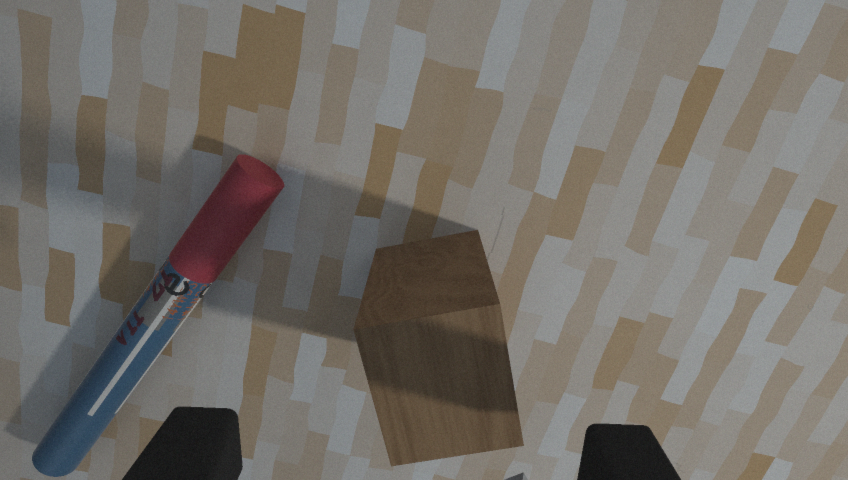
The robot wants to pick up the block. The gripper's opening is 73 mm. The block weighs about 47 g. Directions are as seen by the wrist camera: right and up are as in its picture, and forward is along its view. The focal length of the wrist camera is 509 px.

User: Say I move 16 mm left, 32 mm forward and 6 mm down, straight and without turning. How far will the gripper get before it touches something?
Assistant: About 22 mm

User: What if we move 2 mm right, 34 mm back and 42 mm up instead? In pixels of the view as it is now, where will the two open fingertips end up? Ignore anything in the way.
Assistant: (174, 244) and (666, 265)

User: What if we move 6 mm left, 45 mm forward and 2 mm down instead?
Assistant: (275, 388) and (516, 398)
